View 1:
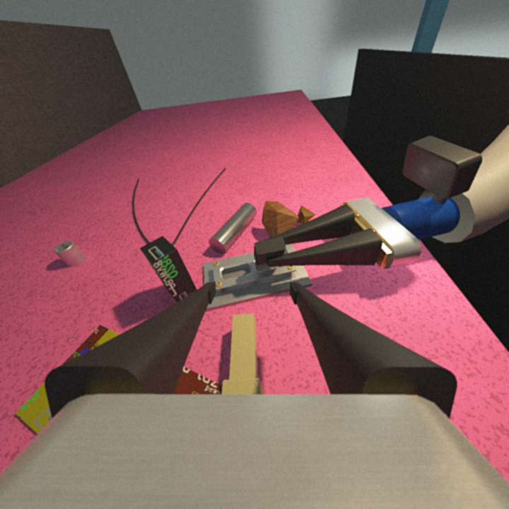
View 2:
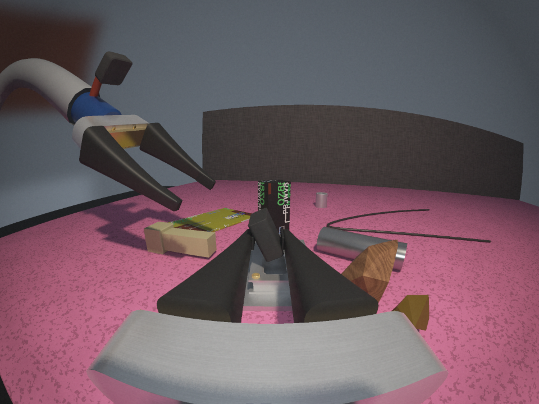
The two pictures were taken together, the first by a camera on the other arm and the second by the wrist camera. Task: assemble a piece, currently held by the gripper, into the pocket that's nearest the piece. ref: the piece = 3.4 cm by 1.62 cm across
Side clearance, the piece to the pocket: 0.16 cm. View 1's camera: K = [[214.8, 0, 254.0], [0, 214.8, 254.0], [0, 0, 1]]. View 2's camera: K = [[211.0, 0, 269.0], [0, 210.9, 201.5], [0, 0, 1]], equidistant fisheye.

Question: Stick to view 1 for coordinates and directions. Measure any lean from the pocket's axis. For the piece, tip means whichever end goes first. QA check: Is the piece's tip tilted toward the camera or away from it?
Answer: The tip is tilted 24° away from the camera.
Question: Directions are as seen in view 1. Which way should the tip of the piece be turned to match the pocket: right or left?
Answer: Right
